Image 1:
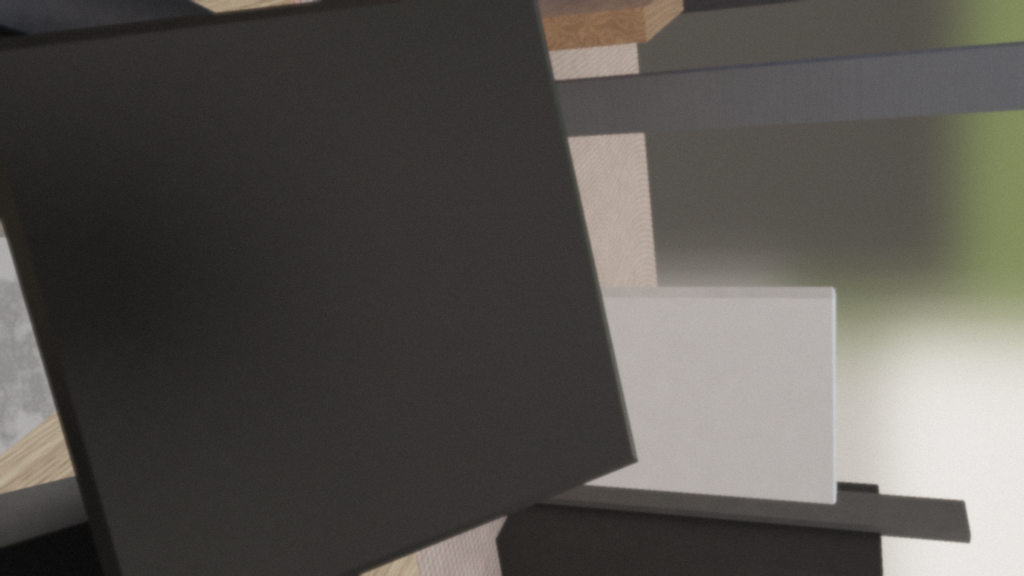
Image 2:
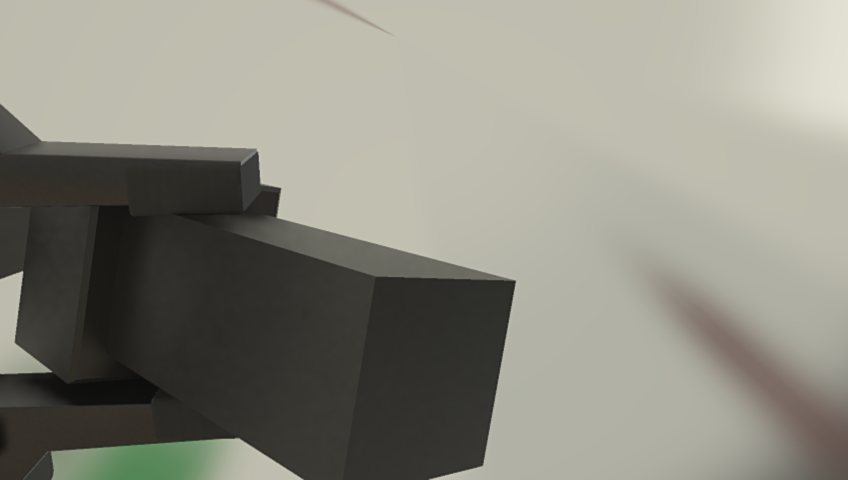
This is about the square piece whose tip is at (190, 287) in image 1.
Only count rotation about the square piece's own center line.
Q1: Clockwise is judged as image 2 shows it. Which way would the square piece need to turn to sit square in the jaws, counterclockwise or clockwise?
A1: counterclockwise
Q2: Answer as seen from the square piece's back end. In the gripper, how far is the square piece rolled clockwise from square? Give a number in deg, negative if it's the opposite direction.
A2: -14
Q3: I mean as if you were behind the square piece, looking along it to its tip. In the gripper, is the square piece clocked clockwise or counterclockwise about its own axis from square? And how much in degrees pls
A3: 14 degrees counterclockwise
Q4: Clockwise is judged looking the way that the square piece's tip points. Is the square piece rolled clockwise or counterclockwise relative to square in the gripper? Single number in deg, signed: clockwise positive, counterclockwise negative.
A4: -14
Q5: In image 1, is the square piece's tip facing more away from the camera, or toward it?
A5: away
